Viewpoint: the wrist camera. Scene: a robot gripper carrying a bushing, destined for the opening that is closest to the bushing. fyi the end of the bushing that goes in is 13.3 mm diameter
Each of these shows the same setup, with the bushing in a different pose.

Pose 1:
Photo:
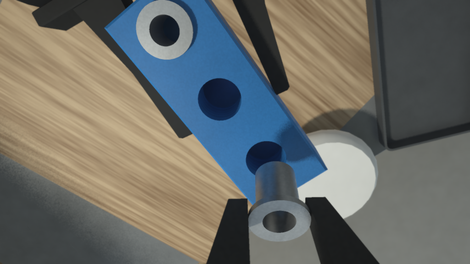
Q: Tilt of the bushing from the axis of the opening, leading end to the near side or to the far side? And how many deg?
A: Near side, 14 degrees
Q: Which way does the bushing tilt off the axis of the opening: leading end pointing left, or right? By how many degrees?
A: Right, 4 degrees
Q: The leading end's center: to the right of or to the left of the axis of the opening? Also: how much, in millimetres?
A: Right, 1.9 mm
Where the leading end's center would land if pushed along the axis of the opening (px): x=271, y=160
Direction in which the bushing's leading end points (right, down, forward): [0.03, -0.58, 0.82]

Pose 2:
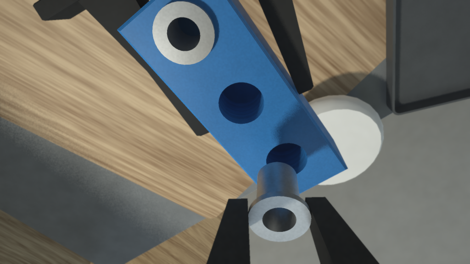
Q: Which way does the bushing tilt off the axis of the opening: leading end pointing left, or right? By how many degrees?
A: Right, 4 degrees
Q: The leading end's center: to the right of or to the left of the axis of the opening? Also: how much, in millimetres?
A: Left, 4.6 mm
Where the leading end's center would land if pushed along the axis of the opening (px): x=273, y=158
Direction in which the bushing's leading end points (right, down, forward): [0.07, -0.51, 0.86]

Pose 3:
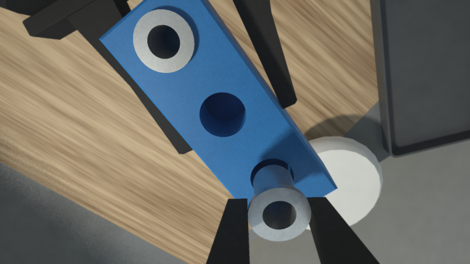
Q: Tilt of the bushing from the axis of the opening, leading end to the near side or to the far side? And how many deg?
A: 0 degrees
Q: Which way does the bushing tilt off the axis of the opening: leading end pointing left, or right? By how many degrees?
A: 0 degrees
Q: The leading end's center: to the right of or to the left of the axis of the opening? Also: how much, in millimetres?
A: 0.0 mm
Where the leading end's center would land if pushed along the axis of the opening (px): x=272, y=178
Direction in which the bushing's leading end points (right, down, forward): [0.01, -0.35, 0.94]

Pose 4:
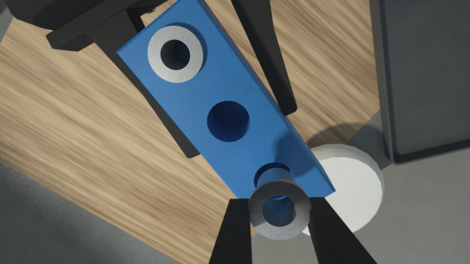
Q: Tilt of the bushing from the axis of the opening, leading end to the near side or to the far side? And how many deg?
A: Far side, 7 degrees
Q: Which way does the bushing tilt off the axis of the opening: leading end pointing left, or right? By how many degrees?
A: Right, 2 degrees
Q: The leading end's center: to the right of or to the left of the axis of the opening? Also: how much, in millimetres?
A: Right, 0.5 mm
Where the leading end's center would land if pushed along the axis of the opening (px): x=274, y=174
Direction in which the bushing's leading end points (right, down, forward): [0.08, -0.21, 0.97]

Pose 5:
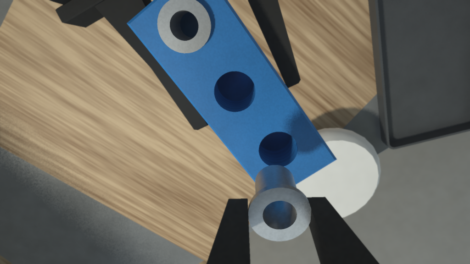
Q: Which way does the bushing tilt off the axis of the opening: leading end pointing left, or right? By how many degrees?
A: Right, 1 degree
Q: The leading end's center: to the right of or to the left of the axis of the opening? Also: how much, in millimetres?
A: Left, 4.1 mm
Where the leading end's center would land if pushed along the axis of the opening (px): x=269, y=159
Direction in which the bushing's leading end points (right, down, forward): [0.04, -0.35, 0.94]

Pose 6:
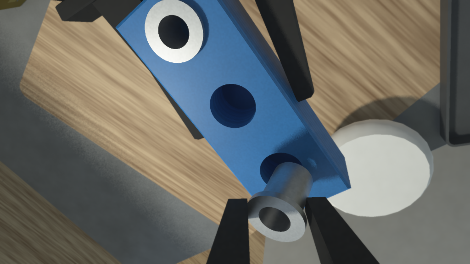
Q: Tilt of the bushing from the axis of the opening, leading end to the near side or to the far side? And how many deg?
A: Near side, 8 degrees
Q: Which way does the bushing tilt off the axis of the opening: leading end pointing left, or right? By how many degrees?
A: Right, 14 degrees
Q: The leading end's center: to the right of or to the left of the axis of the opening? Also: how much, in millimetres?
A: Right, 4.0 mm
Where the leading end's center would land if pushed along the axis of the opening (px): x=293, y=173
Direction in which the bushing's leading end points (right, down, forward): [0.42, -0.52, 0.75]

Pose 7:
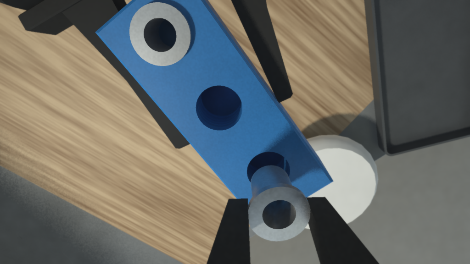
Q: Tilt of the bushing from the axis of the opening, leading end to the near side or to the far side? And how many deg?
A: 0 degrees
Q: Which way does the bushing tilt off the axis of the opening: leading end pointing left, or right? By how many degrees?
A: Left, 2 degrees
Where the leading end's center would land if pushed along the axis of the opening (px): x=268, y=177
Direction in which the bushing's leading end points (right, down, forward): [-0.04, -0.33, 0.94]
